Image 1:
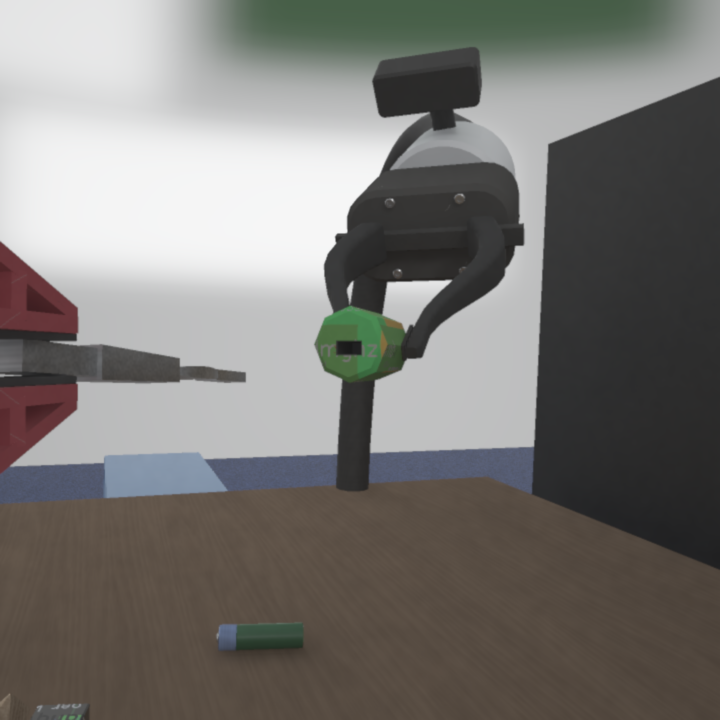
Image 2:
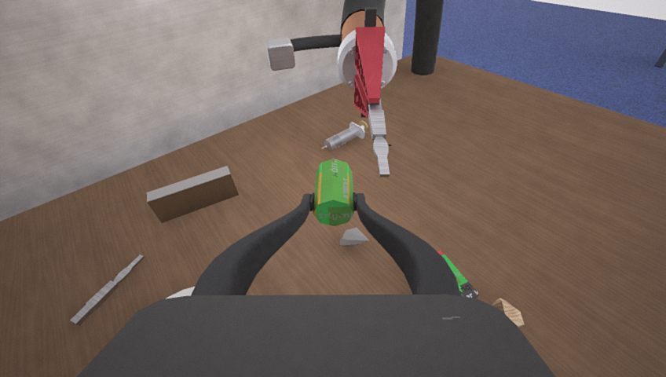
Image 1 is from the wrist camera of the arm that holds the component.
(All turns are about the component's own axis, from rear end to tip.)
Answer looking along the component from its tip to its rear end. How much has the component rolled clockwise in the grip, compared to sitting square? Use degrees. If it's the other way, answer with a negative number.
2
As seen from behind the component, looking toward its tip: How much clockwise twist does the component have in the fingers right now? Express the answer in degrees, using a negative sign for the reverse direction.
-2
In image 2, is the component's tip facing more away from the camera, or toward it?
Toward
